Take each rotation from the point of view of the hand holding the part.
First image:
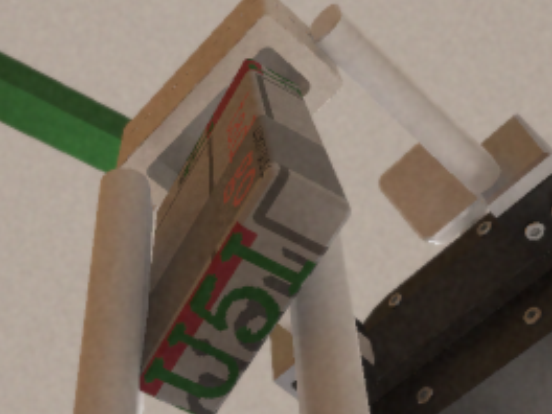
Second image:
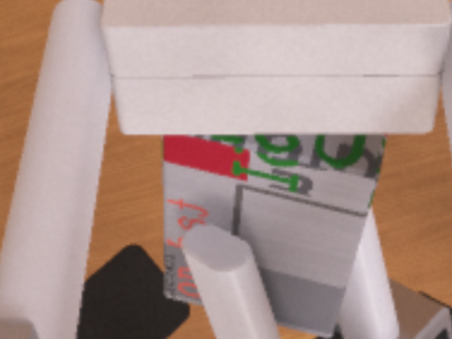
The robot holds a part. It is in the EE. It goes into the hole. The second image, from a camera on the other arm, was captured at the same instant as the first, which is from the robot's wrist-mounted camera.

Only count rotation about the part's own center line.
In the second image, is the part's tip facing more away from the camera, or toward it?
Toward

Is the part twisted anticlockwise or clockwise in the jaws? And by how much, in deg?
Clockwise, 30°
